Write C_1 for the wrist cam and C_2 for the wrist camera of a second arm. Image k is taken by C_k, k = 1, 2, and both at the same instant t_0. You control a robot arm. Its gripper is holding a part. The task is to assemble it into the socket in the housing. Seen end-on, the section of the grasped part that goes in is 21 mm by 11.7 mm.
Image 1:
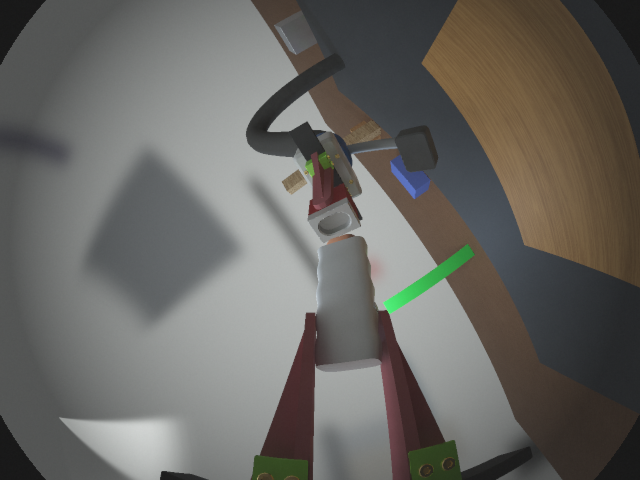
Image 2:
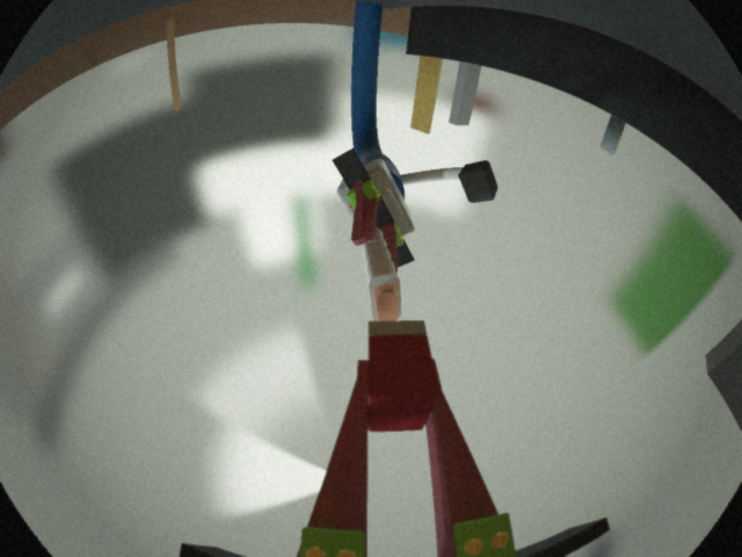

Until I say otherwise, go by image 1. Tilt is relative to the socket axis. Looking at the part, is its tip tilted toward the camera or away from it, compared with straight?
toward
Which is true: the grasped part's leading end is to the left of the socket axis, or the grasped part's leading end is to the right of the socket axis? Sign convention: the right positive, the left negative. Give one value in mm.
4
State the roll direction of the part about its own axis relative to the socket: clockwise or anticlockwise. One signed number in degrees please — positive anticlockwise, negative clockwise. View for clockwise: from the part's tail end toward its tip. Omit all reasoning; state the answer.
-5
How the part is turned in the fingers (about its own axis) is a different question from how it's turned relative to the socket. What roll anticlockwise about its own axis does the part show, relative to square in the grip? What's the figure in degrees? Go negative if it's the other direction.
23
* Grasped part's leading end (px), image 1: [342, 242]
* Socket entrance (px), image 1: [334, 224]
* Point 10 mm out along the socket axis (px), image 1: [335, 231]
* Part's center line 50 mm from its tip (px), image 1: [346, 310]
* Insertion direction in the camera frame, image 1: [0.01, -0.59, 0.80]
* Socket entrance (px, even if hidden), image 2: [394, 345]
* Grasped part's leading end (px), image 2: [387, 308]
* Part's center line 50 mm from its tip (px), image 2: [376, 262]
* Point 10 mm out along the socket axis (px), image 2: [392, 329]
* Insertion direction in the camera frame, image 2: [0.00, 0.57, -0.82]
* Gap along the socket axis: 22 mm
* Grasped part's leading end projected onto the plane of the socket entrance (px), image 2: [390, 340]
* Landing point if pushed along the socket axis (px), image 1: [340, 224]
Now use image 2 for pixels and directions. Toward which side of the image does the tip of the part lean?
Right
